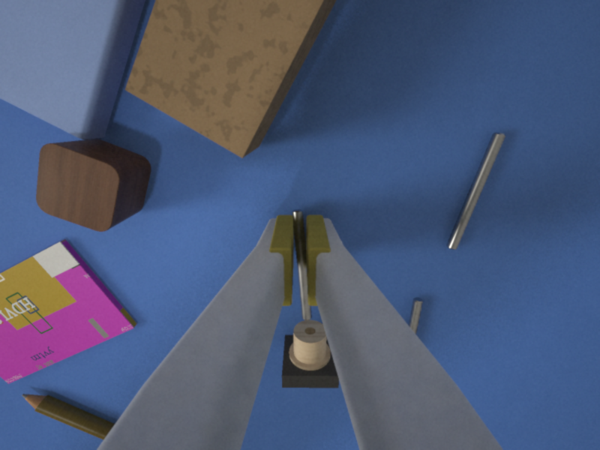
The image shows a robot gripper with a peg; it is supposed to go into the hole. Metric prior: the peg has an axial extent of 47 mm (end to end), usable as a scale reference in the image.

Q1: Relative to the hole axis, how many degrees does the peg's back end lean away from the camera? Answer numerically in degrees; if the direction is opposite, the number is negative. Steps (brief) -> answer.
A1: If it were straight, the peg would be seen about 51° from end-on
It's seen about 58° from end-on
Its back end leans 58 - 51 = 7° further from the camera, so its leading end points nearer to the camera
Answer: 7
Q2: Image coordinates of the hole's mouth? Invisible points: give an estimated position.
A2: (310, 330)
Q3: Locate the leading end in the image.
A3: (307, 318)
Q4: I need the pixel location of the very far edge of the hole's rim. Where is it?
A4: (310, 327)
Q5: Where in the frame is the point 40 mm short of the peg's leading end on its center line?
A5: (298, 226)
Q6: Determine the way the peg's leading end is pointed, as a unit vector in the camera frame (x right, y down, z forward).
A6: [0.09, 0.97, 0.24]
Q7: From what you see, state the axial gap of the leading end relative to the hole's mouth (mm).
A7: 6.6 mm
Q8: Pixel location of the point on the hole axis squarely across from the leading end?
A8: (310, 318)
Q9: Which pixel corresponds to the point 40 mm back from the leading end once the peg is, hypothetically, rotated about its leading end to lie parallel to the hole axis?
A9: (307, 230)
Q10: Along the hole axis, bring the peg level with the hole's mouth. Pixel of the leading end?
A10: (306, 330)
